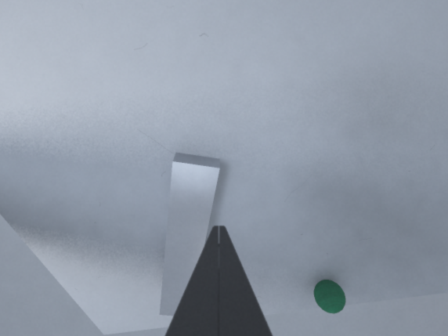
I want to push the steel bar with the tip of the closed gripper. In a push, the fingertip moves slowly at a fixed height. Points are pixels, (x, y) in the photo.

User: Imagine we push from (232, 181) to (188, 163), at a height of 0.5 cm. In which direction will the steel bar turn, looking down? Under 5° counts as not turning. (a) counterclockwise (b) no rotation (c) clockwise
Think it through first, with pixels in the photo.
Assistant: In the photo, it goes mostly left.
The center of mass is at (184, 250).
The push's line passes above the center of mass.
Pushing left, above the center of mass, turns it counterclockwise.
Answer: a
